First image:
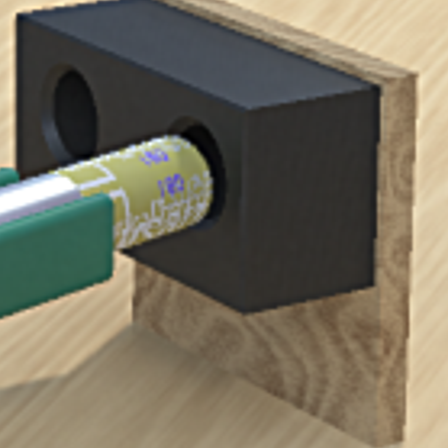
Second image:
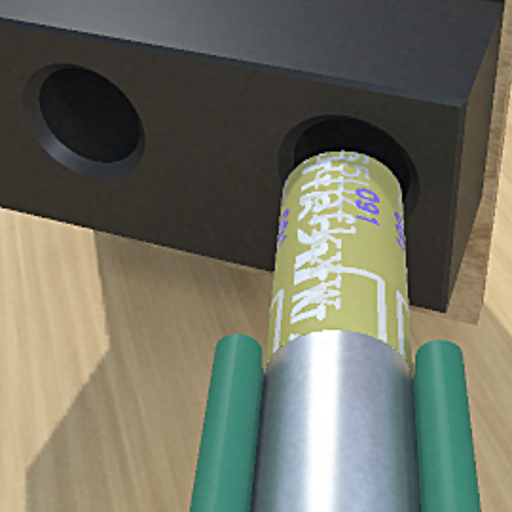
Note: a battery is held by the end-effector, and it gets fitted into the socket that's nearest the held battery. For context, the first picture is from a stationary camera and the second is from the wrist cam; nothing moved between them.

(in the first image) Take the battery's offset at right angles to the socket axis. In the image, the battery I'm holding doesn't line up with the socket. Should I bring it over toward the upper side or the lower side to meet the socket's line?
upper
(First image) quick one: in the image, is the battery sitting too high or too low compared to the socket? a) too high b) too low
b
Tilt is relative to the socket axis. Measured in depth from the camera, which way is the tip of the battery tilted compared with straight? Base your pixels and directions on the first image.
Away from the camera
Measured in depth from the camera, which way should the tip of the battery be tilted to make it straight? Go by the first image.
Toward the camera
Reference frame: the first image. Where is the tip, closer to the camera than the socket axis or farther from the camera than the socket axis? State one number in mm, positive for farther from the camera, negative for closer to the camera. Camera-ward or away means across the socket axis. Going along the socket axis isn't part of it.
-0.2
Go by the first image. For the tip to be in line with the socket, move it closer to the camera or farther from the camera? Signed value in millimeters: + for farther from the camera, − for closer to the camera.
0.2
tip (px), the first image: (177, 181)
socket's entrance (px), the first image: (193, 173)
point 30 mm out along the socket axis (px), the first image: (65, 197)
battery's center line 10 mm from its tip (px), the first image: (144, 191)
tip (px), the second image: (342, 198)
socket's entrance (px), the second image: (347, 177)
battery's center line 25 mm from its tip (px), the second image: (339, 317)
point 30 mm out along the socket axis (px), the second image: (280, 310)
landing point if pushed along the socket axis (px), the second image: (350, 181)
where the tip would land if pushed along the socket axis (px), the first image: (194, 177)
